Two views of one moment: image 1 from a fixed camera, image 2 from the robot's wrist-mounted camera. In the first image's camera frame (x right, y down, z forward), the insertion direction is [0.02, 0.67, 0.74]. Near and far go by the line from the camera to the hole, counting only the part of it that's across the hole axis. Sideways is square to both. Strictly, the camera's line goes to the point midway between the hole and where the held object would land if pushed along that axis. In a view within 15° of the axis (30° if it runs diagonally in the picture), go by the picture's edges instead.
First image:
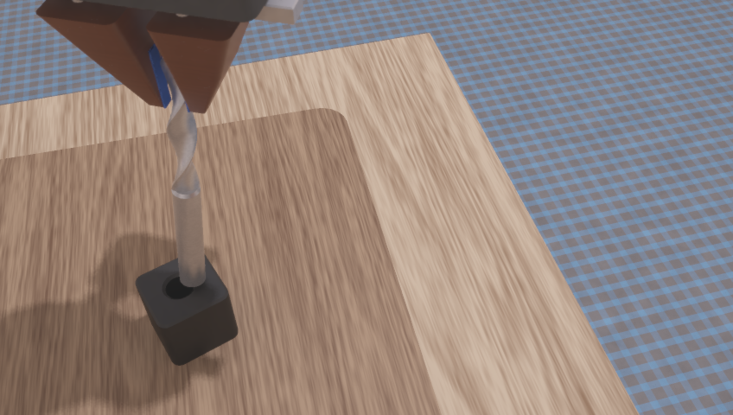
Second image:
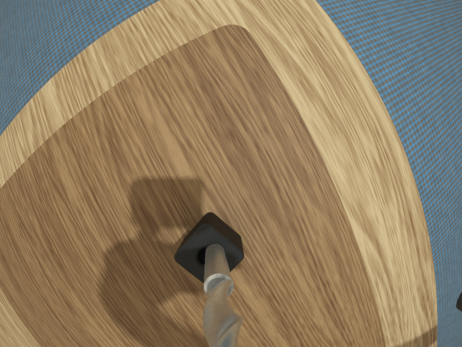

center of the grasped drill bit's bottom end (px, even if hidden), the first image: [192, 279]
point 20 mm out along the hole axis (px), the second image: [203, 273]
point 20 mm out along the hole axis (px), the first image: [169, 257]
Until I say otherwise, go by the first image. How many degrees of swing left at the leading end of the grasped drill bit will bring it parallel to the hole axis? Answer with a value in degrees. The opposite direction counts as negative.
-9
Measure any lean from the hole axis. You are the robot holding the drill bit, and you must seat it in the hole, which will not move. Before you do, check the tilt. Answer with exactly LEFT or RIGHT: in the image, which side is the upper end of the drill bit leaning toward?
RIGHT
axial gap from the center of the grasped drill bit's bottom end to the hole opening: 0.9 mm
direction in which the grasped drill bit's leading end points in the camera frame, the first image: [-0.10, 0.74, 0.66]
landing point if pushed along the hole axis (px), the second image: [215, 251]
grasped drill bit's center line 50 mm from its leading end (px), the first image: [186, 194]
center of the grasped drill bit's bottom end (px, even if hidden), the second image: [214, 252]
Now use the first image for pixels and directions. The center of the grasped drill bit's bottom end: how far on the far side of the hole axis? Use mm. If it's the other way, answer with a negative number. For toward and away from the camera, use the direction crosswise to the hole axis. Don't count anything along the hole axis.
0.2
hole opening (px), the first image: [178, 285]
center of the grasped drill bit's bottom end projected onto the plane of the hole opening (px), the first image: [193, 280]
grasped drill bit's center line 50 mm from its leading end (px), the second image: [218, 284]
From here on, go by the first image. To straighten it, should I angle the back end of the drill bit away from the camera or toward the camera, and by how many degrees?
Toward the camera, 3 degrees
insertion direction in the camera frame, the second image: [-0.01, -0.05, 1.00]
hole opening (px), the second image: [206, 257]
